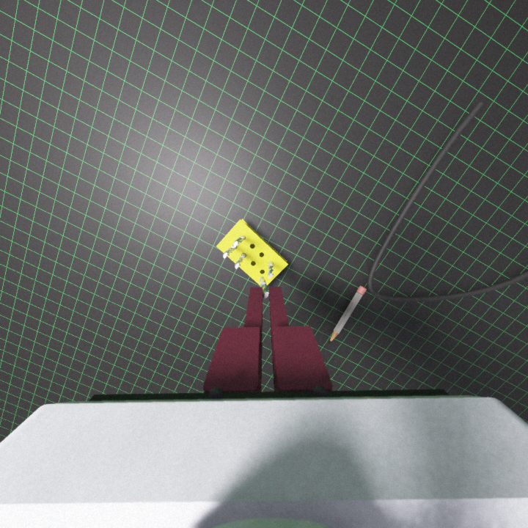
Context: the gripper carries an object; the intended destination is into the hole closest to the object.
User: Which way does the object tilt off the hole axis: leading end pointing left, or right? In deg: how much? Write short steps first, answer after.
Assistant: Leading end at (261, 279)
50 mm back along its center line: (264, 289)
If it were straight, that would be at (259, 297)
The difference has a component of 3.9 px right
At about 1.14 px/mm, that's 3.9 / 1.14 = 3.4 mm
Its rear end leans asin(3.4 / 50) = 4° that way, so its leading end points left
So: left, 4 degrees
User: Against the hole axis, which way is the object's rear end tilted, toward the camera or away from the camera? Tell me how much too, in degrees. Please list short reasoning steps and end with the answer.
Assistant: Leading end at (261, 279)
50 mm back along its center line: (264, 289)
If it were straight, that would be at (259, 297)
The difference has a component of 8.2 px toward the camera
At about 1.07 px/mm, that's 8.2 / 1.07 = 7.7 mm
Its rear end leans asin(7.7 / 50) = 9° that way, so its leading end points away from the camera
So: toward, 9 degrees
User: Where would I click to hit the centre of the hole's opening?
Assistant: (262, 271)
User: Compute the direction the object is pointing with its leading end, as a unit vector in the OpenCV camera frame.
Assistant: [-0.06, -0.10, 0.99]
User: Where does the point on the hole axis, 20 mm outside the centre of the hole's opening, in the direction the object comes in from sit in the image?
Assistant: (261, 276)
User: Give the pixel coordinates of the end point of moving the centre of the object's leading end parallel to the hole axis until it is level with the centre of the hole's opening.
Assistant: (263, 270)
